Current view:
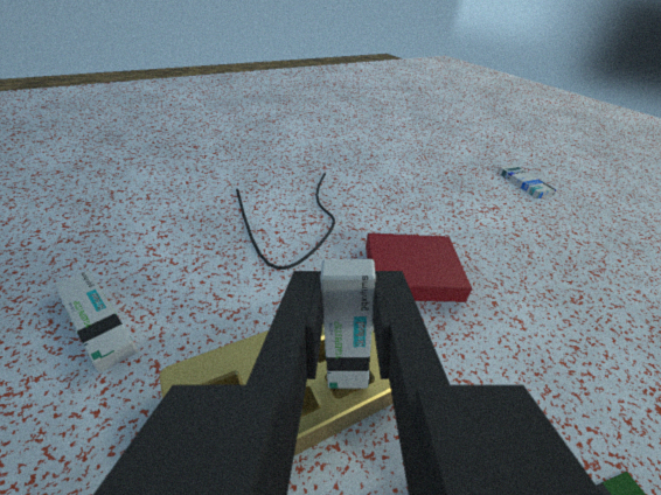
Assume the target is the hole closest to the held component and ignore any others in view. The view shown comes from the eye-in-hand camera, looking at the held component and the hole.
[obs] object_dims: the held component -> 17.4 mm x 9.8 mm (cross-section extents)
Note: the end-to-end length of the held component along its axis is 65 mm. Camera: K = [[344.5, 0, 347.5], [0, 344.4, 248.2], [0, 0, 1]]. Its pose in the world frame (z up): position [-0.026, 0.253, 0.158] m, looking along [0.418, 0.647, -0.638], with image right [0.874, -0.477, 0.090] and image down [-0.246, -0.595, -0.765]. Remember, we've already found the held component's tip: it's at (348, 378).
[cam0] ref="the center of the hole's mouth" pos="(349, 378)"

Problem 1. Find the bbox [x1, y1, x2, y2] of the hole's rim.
[326, 360, 373, 397]
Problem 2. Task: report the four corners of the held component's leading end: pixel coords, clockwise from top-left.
(330, 370), (365, 370), (366, 387), (329, 387)
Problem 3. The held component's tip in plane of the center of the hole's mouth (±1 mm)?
yes
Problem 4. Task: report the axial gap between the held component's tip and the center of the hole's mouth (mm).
1.0 mm
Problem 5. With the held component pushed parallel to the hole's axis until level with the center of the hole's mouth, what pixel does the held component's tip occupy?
(347, 379)
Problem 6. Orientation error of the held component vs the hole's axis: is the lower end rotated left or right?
right
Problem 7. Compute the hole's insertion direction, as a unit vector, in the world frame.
[0.00, 0.00, -1.00]
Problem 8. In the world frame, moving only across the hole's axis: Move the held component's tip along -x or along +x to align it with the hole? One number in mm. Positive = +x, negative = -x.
1.3
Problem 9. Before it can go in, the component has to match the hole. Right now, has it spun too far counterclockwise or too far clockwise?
clockwise
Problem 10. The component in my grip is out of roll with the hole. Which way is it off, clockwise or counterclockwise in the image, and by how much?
Clockwise, by 29°.
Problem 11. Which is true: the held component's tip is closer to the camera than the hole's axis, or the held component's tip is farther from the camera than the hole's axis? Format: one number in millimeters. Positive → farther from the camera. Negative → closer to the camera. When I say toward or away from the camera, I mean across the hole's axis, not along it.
-1.1
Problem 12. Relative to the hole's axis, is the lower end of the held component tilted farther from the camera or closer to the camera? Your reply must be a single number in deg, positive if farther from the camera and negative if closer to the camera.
-1
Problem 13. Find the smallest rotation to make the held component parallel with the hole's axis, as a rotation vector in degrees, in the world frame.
[4, 4, 0]
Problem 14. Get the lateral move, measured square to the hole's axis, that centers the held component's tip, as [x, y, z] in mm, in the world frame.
[1.3, 0.4, 0.0]
